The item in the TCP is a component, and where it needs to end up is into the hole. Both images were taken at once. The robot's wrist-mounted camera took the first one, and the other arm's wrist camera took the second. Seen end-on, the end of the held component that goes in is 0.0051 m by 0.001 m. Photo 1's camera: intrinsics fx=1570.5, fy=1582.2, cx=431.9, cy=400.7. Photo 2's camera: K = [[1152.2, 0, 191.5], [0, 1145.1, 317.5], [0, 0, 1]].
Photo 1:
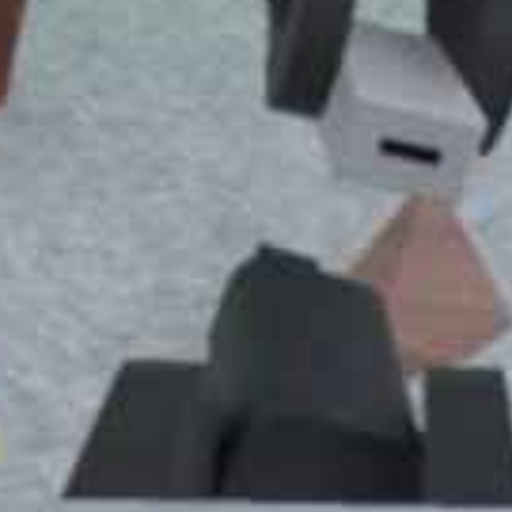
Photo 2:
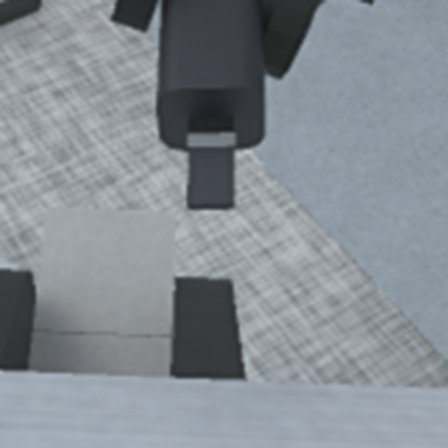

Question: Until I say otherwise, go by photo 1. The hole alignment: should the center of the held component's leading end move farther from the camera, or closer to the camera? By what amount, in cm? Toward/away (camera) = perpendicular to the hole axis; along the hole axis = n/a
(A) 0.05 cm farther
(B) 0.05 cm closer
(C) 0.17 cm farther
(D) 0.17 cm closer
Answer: D
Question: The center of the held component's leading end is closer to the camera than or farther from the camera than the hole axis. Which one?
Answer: farther
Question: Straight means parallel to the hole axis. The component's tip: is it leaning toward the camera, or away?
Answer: toward
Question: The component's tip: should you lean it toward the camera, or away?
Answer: away
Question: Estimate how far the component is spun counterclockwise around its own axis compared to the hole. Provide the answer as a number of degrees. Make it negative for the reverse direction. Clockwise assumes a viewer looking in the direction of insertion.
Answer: -5
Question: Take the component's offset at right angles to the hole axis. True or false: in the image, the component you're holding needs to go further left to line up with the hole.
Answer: False
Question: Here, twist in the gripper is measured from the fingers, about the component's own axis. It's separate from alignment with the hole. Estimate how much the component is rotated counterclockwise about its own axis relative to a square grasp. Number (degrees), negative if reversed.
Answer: -20
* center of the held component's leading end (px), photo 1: [286, 255]
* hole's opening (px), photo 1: [410, 151]
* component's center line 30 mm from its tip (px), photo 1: [316, 448]
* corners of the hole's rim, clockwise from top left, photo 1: [381, 136], [443, 150], [438, 167], [377, 152]
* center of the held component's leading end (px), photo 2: [211, 206]
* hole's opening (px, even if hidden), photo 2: [112, 231]
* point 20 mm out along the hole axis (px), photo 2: [123, 79]
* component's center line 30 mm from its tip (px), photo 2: [212, 19]
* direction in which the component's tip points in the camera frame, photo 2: [-0.01, 0.82, -0.58]
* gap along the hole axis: 0.98 cm
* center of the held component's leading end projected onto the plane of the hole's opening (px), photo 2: [209, 282]
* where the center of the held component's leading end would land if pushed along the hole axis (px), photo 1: [278, 213]
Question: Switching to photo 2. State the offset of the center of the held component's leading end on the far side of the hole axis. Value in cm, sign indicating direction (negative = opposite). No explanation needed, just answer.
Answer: 0.79
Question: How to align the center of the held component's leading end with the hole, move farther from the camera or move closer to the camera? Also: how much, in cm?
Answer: closer, 0.79 cm
